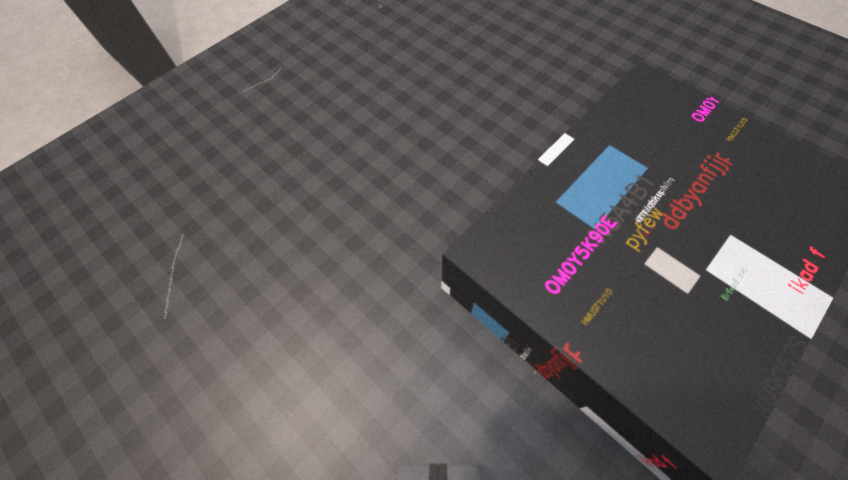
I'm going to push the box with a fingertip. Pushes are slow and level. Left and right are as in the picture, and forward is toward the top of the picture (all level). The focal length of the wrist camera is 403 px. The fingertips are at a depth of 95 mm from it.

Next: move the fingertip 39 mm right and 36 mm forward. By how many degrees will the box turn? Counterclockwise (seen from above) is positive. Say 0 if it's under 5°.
0

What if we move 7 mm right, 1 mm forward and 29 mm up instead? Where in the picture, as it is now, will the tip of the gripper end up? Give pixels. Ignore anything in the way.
(481, 474)
